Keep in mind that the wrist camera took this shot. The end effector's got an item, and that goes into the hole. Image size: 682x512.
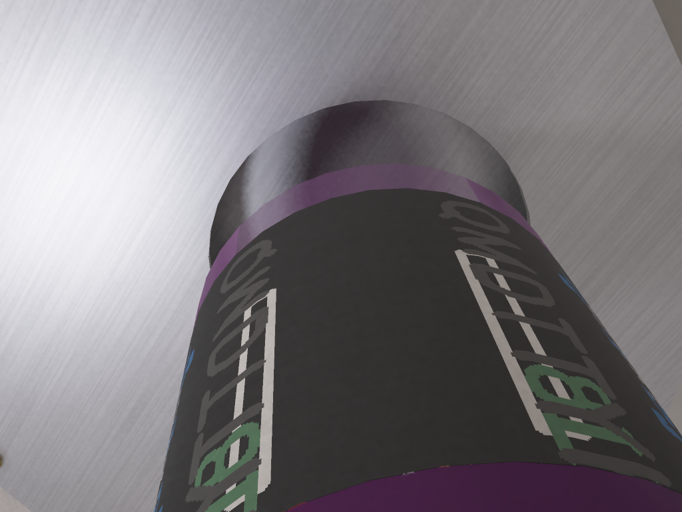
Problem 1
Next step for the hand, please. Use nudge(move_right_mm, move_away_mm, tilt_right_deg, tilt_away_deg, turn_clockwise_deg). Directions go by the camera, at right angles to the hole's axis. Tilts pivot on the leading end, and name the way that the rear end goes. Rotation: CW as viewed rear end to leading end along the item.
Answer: nudge(1.3, -2.6, 0, -2, 0)
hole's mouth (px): (371, 260)
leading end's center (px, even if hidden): (378, 327)
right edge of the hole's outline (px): (530, 225)
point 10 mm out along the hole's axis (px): (377, 286)
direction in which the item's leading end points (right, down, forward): [-0.06, -0.46, 0.89]
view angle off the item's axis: 34.4 degrees
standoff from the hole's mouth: 18.4 mm
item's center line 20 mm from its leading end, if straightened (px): (395, 406)
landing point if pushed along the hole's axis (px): (367, 274)
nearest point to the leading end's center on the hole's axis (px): (383, 312)
